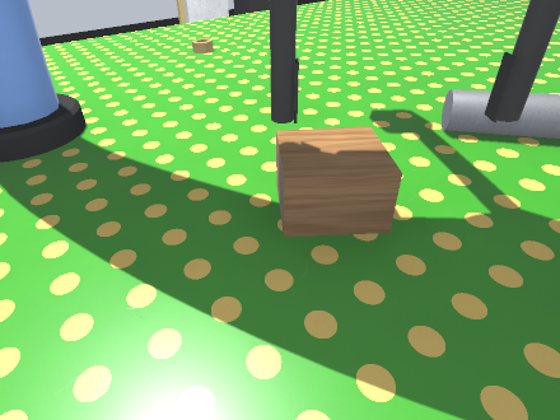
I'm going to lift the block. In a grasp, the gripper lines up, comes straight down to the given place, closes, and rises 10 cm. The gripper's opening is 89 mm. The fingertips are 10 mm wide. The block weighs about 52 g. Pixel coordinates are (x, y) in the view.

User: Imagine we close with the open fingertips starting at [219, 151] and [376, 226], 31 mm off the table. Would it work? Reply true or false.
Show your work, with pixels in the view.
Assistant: Way in: clear.
The fingers overlap it by 3 mm from their tips.
They meet a corner or a slope.
That's too steep for friction to hold.
Answer: false
